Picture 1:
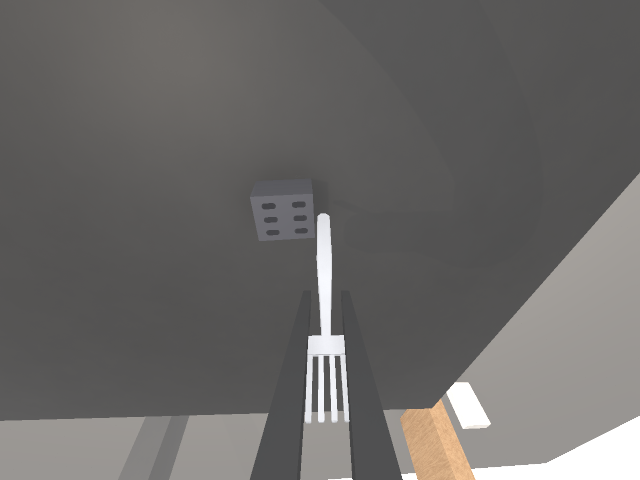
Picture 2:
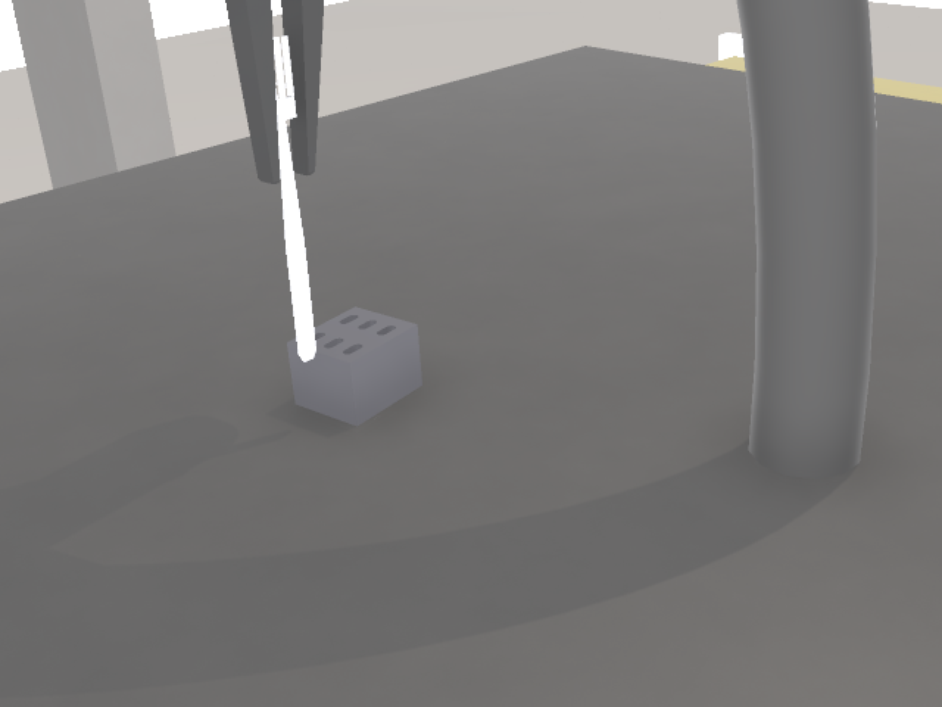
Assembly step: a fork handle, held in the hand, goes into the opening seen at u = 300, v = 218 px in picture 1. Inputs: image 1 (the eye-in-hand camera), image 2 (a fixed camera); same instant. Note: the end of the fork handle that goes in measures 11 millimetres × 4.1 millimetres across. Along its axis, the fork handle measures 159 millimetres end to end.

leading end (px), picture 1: (323, 214)
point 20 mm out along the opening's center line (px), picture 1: (300, 229)
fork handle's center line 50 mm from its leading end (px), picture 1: (324, 249)
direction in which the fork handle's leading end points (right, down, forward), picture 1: [-0.02, -0.62, 0.79]
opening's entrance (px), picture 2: (333, 343)
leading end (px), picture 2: (308, 359)
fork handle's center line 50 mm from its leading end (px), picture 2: (297, 265)
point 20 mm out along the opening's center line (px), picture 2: (329, 308)
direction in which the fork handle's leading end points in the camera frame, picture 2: [0.06, 0.93, 0.36]
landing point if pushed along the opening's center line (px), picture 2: (308, 359)
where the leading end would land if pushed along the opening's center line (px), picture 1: (323, 214)
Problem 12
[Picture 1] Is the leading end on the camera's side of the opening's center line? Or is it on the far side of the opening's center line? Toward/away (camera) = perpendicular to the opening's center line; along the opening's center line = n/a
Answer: camera's side
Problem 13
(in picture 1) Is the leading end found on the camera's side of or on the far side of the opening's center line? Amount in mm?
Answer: camera's side, 1.7 mm
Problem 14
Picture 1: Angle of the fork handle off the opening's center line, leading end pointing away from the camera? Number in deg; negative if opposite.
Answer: -3
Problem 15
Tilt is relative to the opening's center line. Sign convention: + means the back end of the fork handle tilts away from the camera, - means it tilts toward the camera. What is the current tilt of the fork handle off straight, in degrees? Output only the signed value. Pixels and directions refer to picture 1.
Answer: +3
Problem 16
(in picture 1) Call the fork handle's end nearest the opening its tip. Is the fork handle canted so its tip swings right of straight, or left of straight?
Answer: Right
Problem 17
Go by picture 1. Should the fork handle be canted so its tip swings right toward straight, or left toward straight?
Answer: Left
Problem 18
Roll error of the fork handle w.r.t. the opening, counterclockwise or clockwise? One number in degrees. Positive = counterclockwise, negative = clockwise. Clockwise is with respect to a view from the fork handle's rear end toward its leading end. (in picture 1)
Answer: -1
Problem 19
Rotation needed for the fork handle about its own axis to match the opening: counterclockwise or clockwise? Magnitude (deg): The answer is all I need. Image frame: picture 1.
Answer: counterclockwise, 1°
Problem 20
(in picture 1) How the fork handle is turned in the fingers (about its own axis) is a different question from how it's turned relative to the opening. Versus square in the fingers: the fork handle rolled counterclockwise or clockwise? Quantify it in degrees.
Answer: 0°
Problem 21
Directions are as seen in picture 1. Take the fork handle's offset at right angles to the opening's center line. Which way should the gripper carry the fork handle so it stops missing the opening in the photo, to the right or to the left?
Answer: It should carry it to the left.
